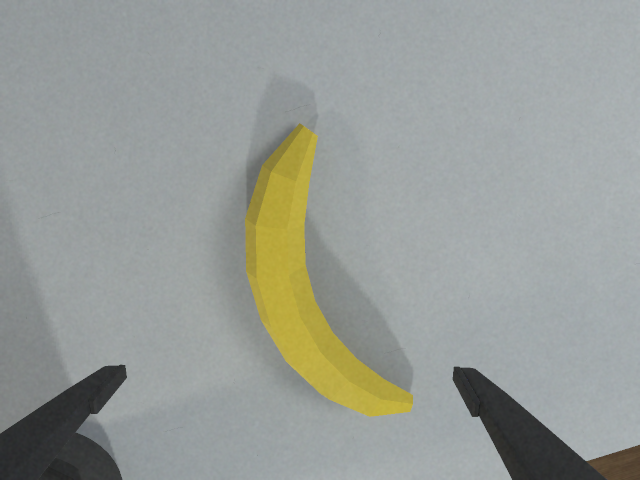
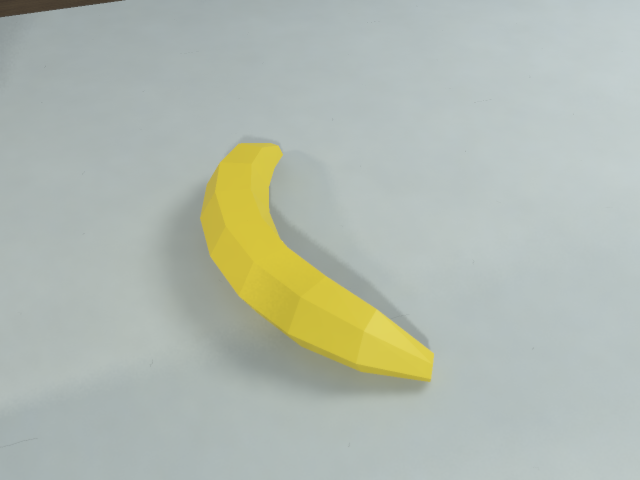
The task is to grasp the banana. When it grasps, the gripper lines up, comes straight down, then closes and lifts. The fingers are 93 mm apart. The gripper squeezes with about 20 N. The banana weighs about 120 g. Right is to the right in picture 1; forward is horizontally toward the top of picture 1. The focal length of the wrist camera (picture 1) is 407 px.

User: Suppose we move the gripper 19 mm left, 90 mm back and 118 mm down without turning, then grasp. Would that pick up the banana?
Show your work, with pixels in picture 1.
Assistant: Open fingertips: (202, 392) and (352, 393)
Their height above the table: 17 mm
Way in: a finger hits the banana at (353, 401).
Answer: No

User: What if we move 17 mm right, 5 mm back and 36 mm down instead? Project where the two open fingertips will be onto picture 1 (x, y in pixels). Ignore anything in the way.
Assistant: (218, 328) and (468, 329)

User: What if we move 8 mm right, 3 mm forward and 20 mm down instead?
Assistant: (178, 330) and (459, 332)

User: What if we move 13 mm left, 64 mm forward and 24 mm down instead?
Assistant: (96, 141) and (401, 140)
